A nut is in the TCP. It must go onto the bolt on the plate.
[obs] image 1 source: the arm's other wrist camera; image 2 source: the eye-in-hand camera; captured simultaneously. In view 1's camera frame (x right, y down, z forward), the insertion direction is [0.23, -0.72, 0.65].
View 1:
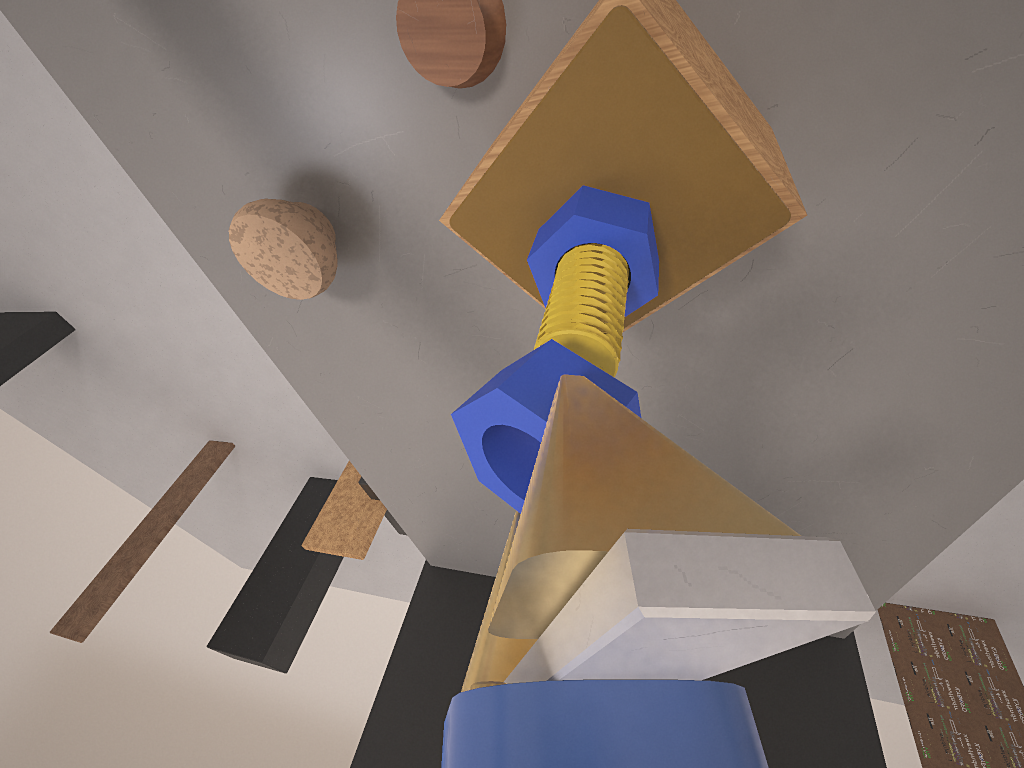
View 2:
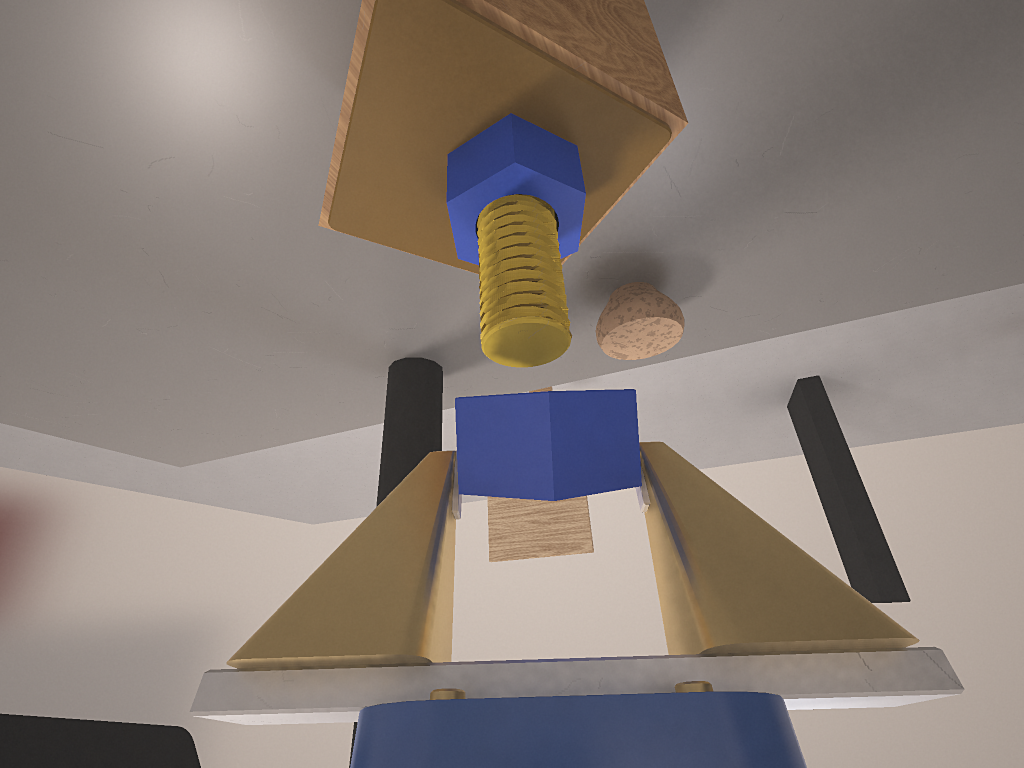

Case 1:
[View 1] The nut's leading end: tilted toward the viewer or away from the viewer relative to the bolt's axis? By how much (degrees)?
Away, 4.0°
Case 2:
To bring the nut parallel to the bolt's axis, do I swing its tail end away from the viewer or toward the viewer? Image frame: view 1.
Away
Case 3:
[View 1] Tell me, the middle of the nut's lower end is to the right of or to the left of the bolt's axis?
Right
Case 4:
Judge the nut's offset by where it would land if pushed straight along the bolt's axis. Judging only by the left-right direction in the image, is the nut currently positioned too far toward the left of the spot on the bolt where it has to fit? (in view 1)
No
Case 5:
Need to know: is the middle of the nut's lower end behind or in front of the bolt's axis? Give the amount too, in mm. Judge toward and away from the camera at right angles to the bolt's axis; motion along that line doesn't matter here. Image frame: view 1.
Behind, 3.1 mm
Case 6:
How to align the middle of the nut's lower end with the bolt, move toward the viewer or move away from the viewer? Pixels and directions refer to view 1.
Toward
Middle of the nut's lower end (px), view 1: [571, 415]
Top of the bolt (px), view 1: [574, 364]
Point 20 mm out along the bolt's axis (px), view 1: [562, 422]
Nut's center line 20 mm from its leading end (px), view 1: [525, 468]
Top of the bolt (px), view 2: [526, 347]
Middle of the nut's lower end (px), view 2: [542, 394]
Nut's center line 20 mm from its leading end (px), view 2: [546, 480]
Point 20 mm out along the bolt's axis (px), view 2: [531, 419]
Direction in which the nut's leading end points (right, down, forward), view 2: [-0.05, -1.00, 0.06]
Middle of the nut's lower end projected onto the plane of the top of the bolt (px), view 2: [537, 341]
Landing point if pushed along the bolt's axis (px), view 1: [579, 373]
